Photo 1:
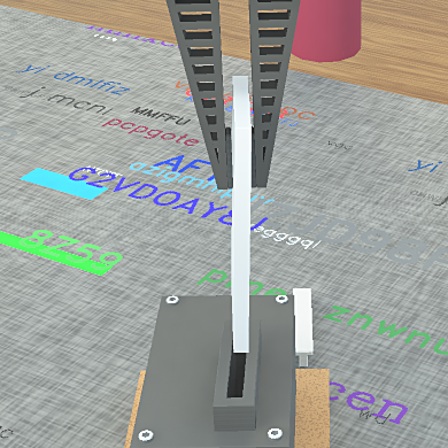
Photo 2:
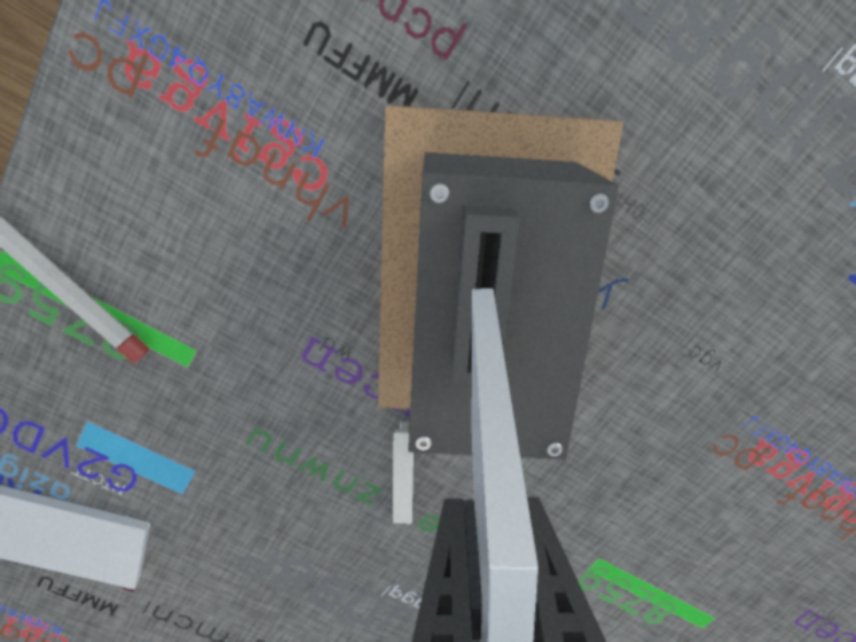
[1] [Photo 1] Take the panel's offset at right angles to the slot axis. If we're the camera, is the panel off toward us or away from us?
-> away from us

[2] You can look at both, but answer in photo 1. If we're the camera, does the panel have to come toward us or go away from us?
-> toward us

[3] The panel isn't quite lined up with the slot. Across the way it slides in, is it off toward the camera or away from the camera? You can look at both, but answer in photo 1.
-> away

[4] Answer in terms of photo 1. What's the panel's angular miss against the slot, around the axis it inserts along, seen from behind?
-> 5 degrees counterclockwise

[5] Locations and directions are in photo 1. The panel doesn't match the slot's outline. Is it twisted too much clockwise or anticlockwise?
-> anticlockwise

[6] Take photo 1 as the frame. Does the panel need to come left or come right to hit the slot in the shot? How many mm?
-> Left, 1 mm

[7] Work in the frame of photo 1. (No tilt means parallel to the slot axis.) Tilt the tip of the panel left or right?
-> Right

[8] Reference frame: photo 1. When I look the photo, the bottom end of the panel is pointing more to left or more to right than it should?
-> left
